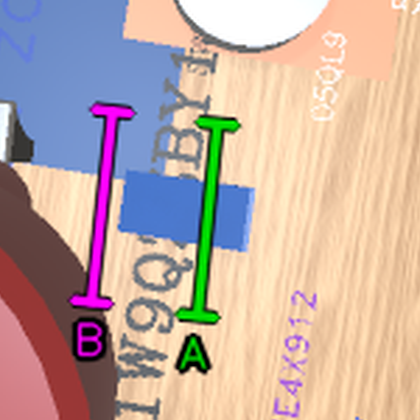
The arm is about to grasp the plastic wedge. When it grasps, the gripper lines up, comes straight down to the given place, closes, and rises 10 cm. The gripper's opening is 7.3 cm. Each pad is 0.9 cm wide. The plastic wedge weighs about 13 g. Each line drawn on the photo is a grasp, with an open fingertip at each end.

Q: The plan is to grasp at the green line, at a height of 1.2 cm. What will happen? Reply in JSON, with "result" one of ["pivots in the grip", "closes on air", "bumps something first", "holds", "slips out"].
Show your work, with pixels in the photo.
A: Open fingertips: [197, 315] and [217, 123]
Way in: clear.
The fingers overlap it by 0.4 cm from their tips.
Width at the pads: 2.3 cm
Once gripped, the pads press on it head-on.
Weight: about 13 g
Center of mass: [200, 211], 0.3 cm horizontally from the middle of where it's gripped
The pads can hold that.
Answer: {"result": "holds"}
